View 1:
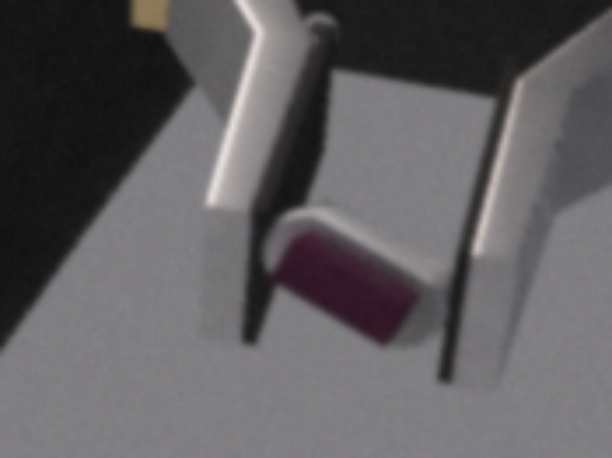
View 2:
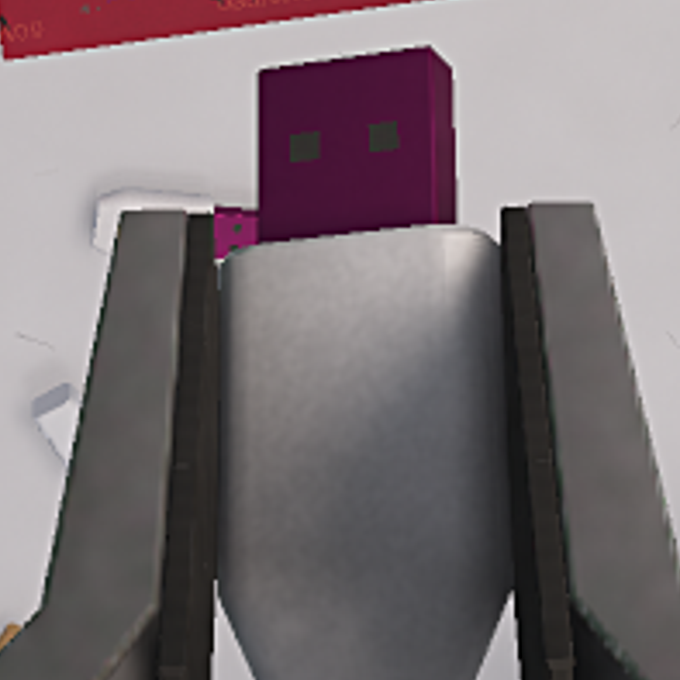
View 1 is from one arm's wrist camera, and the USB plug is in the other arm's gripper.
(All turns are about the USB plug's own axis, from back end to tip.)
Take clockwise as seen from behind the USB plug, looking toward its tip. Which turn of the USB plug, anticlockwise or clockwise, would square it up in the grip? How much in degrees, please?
clockwise, 20°
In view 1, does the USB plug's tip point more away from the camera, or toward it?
toward
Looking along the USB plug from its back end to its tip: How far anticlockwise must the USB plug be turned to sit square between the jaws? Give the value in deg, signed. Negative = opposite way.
-20
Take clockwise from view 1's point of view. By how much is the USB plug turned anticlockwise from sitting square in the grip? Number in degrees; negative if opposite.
-20
